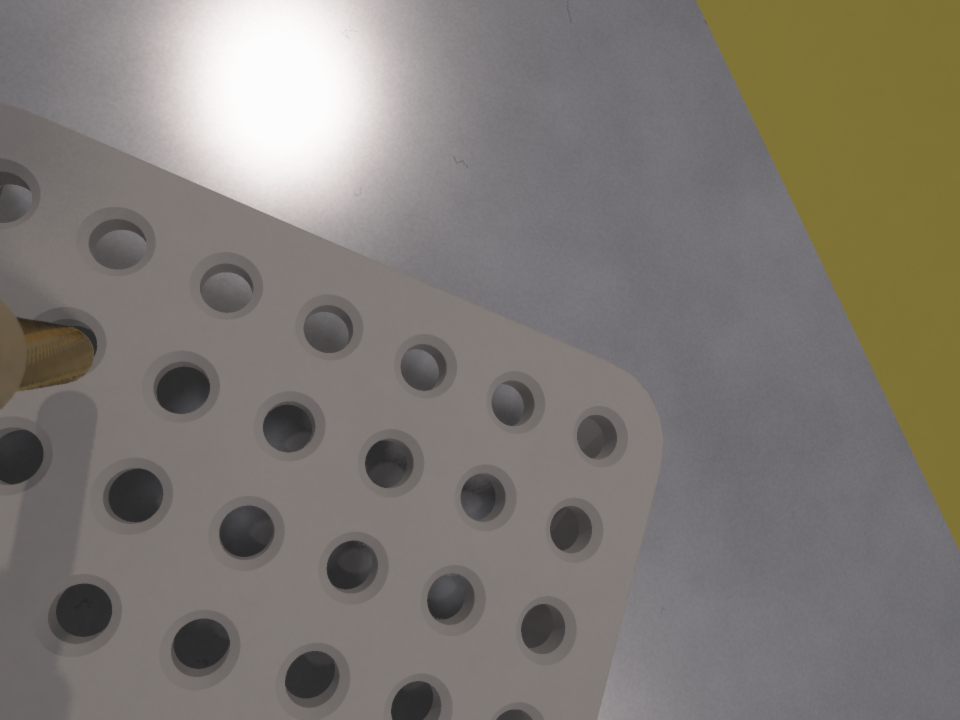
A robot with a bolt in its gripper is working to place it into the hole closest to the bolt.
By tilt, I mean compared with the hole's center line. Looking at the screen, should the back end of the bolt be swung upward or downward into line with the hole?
upward
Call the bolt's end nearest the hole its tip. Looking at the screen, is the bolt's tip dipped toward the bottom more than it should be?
No
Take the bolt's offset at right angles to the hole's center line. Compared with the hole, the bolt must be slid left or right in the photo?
Left
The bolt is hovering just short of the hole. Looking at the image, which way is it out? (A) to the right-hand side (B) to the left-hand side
A
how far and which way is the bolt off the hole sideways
2 mm right
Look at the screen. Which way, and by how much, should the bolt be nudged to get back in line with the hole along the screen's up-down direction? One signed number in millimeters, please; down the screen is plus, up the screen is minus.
-3 mm
